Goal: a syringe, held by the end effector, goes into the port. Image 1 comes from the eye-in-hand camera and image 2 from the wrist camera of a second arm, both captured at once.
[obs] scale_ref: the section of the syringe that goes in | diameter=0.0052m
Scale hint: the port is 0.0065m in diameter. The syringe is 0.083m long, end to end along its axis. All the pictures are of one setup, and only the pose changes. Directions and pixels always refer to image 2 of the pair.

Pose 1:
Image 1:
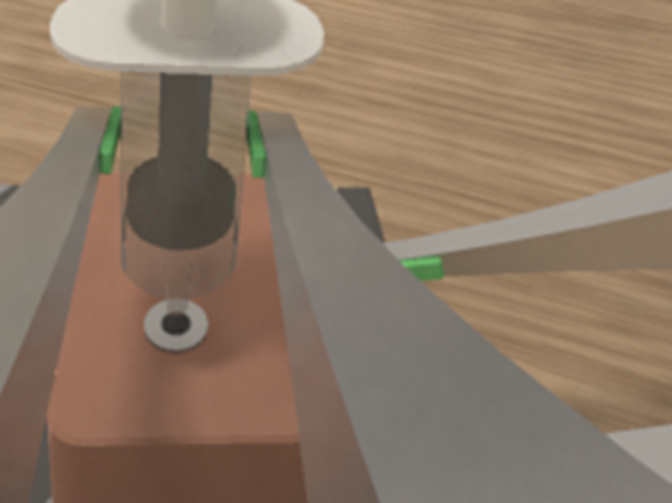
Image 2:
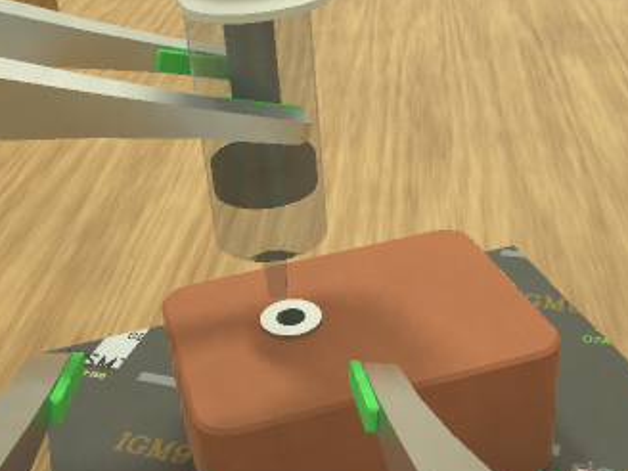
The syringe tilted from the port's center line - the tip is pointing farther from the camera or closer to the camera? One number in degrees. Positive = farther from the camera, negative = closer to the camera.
0
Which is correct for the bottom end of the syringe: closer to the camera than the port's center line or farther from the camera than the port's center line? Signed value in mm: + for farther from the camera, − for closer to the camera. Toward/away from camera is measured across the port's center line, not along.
0

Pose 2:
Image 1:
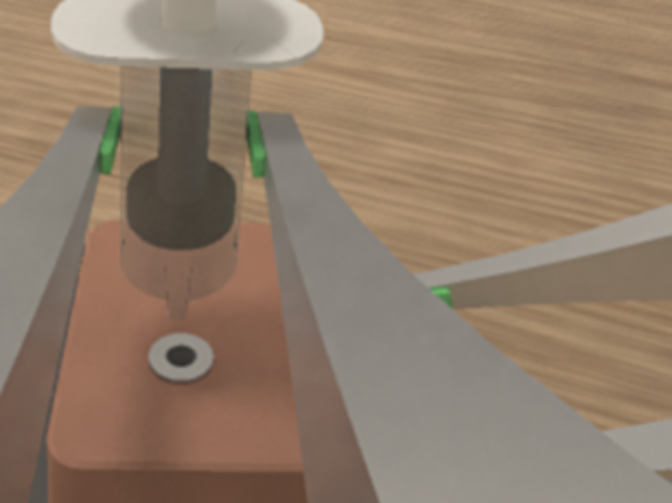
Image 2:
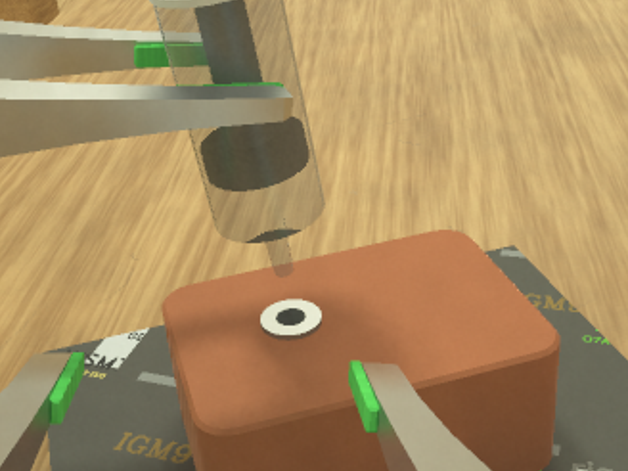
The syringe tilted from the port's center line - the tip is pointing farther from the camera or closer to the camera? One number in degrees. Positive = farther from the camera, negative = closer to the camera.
+1
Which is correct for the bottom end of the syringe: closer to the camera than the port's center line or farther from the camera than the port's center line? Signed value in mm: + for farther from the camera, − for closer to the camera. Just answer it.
+1

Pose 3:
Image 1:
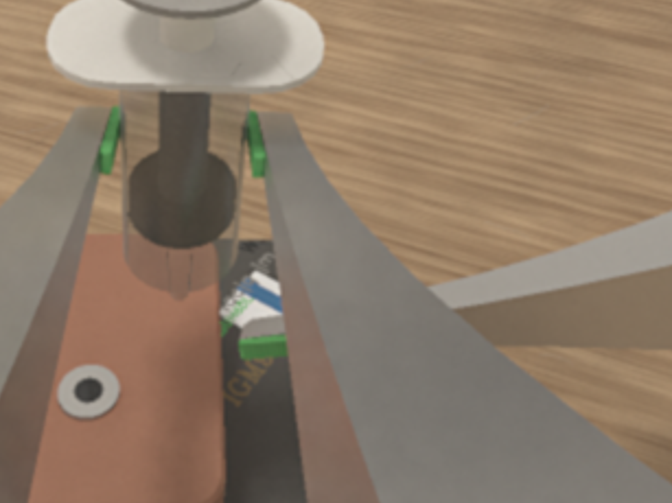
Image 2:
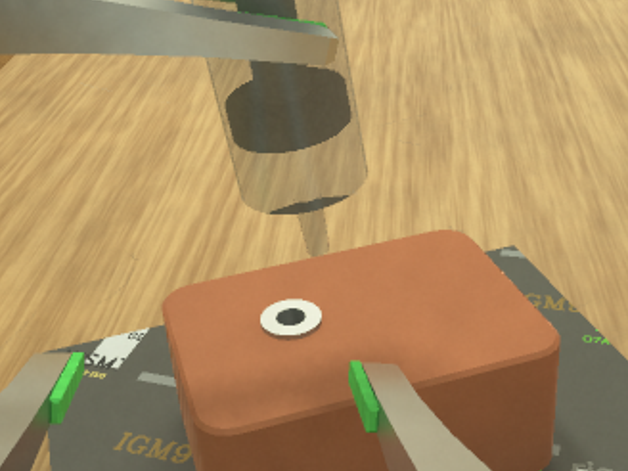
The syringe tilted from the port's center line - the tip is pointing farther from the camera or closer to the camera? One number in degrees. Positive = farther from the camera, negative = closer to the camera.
+1
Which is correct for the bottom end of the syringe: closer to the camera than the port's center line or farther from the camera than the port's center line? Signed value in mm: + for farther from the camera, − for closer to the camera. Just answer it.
-18

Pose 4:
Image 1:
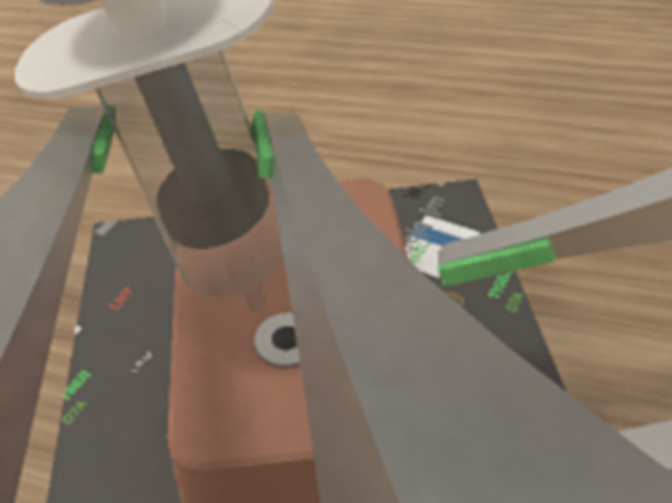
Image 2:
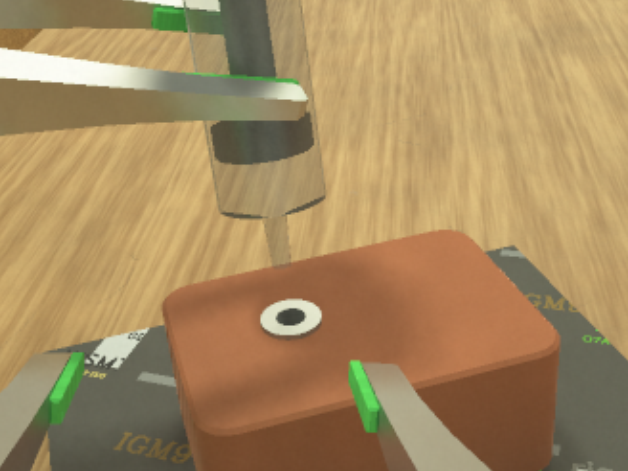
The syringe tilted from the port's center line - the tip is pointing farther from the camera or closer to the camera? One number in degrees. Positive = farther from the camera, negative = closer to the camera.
-10
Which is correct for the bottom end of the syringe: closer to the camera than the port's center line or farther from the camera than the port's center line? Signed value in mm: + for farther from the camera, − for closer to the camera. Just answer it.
+5

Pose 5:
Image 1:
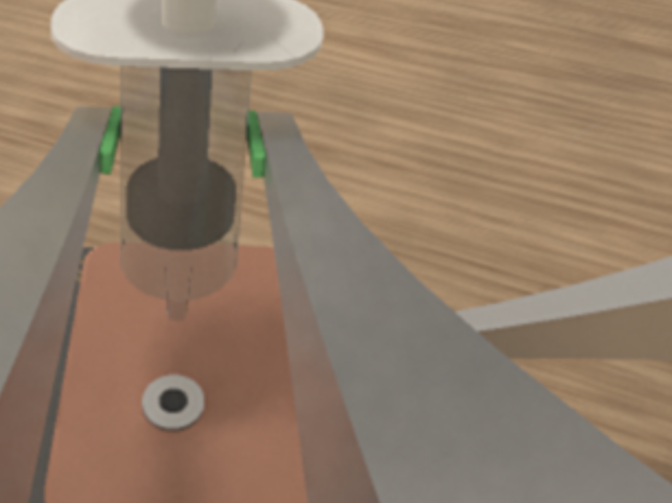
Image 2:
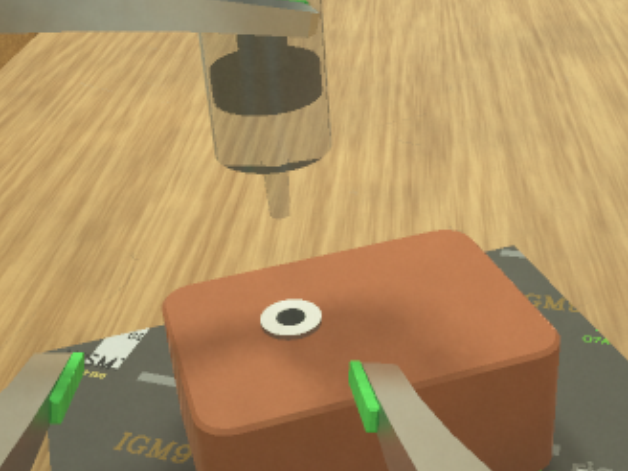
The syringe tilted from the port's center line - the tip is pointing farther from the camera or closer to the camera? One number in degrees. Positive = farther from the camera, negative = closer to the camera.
0
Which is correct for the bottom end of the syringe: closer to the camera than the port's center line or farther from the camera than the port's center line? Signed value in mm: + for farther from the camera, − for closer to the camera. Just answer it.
0

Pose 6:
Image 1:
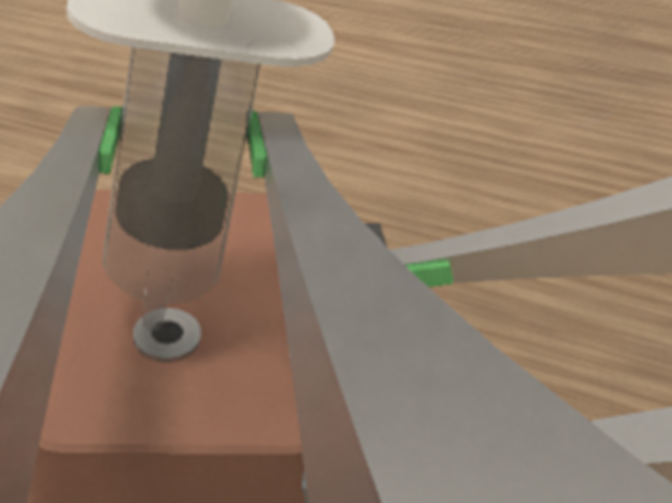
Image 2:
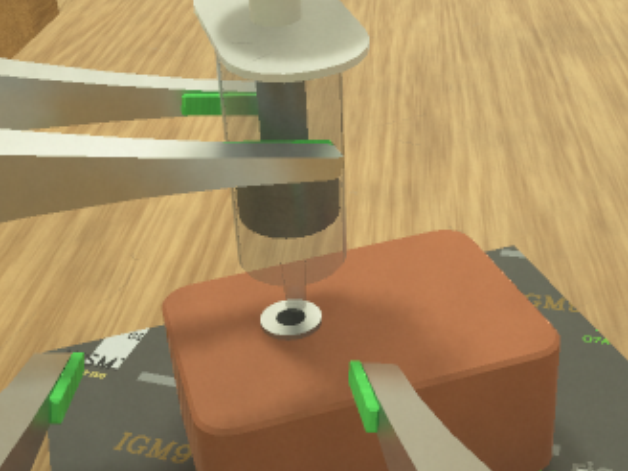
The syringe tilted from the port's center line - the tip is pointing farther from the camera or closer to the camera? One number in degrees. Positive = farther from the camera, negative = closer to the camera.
+6
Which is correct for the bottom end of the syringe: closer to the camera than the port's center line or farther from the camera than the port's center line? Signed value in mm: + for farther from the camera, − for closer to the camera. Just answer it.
+3
